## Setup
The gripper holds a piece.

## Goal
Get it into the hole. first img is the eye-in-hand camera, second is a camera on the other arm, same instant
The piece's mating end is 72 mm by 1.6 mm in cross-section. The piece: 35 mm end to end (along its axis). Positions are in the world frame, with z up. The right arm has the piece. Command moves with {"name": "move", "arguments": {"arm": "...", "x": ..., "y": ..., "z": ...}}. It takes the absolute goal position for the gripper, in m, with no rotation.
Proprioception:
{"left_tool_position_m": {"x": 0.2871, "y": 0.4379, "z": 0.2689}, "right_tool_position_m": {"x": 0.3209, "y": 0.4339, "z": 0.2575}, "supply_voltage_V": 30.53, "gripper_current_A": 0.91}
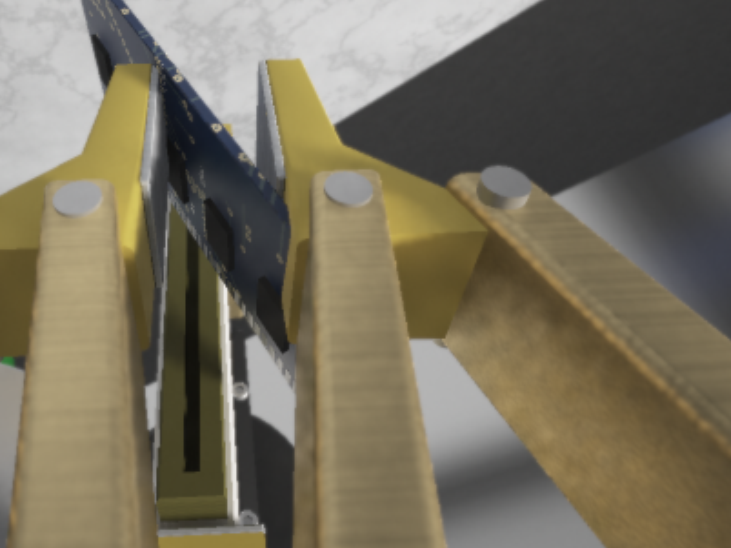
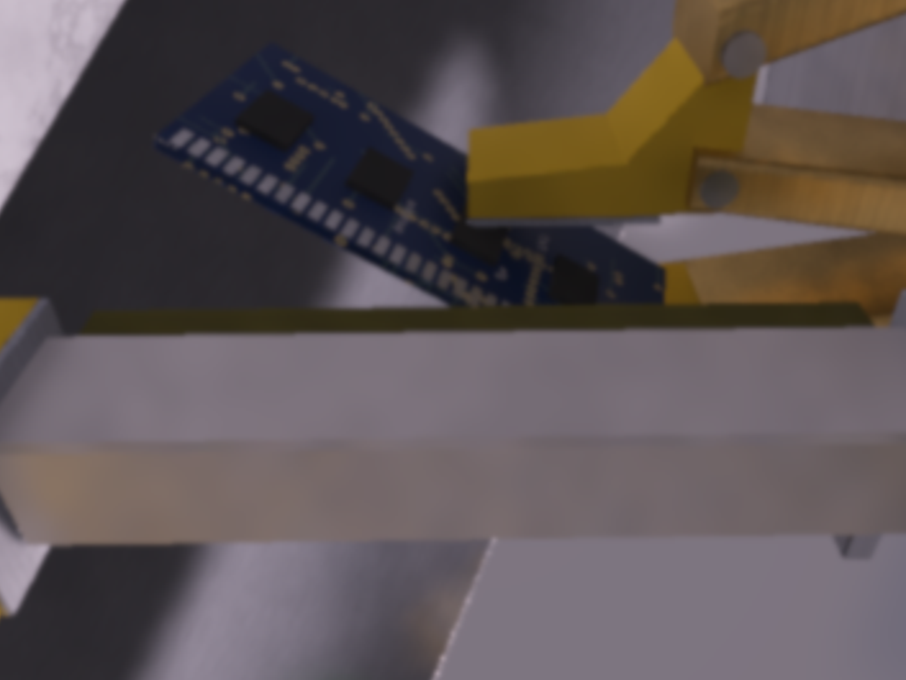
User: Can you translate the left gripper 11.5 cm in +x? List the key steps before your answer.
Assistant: Now at {"x": 0.2871, "y": 0.4379, "z": 0.2689}
Move by {"x": 0.1150, "y": 0.0000, "z": 0.0000}
x: 0.2871 + 0.1150 = 0.4021
y: 0.4379 + 0.0000 = 0.4379
z: 0.2689 + 0.0000 = 0.2689
So: {"name": "move", "arguments": {"arm": "left", "x": 0.4021, "y": 0.4379, "z": 0.2689}}
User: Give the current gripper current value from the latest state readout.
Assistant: 0.91 A
